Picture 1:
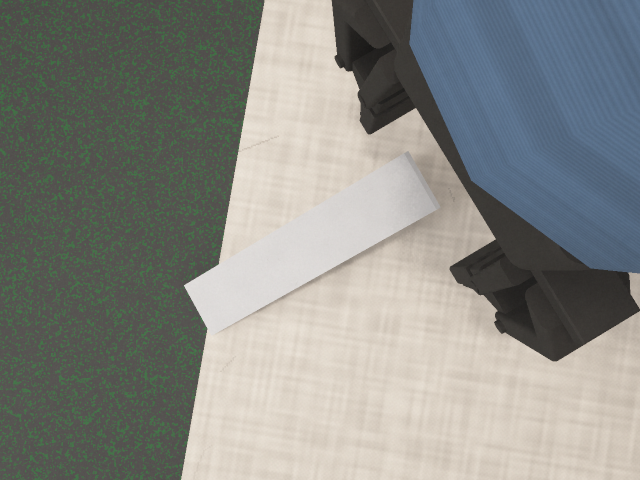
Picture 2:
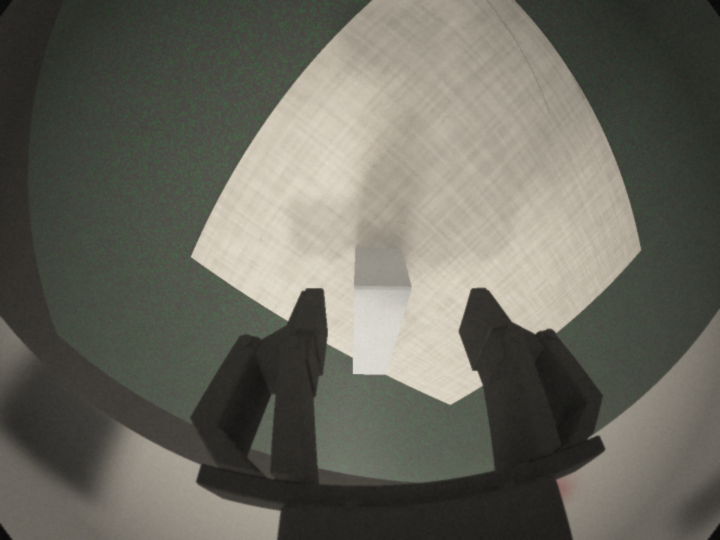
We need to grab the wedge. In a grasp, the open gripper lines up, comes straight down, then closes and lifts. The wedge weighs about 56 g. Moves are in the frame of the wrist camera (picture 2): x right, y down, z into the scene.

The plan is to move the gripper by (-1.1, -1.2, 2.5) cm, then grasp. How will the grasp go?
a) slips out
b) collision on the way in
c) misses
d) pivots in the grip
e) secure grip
e

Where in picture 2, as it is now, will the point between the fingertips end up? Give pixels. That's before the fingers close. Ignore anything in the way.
(367, 281)

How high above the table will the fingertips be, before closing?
2.8 cm
